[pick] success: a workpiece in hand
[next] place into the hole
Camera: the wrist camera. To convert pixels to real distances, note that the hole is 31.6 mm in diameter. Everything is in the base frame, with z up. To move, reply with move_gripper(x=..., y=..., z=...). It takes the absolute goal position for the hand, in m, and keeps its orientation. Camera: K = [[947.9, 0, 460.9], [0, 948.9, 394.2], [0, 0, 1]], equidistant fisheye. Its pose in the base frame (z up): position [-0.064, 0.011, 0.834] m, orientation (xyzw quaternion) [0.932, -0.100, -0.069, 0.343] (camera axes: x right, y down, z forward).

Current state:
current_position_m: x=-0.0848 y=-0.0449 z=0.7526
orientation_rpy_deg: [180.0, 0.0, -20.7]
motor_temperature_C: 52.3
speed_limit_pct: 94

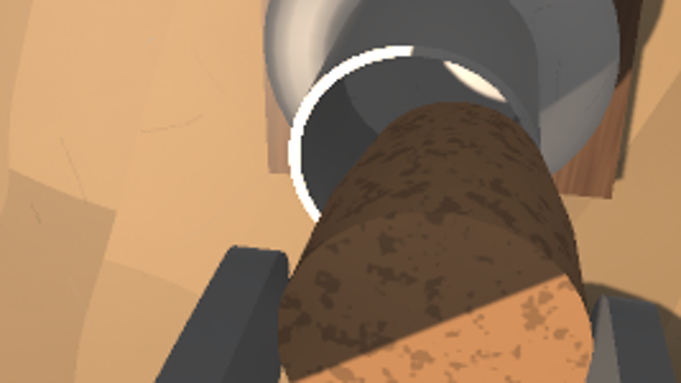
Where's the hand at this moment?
x=-0.0848 y=-0.0449 z=0.7526

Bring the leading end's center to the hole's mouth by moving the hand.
move_gripper(x=-0.0903, y=-0.0424, z=0.7486)

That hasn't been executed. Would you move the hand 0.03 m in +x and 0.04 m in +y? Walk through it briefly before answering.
Now at x=-0.0848 y=-0.0449 z=0.7526
Move by x=0.0300 y=0.0400 z=0.0000
x: -0.0848 + 0.0300 = -0.0548
y: -0.0449 + 0.0400 = -0.0049
z: 0.7526 + 0.0000 = 0.7526
=> move_gripper(x=-0.0548, y=-0.0049, z=0.7526)
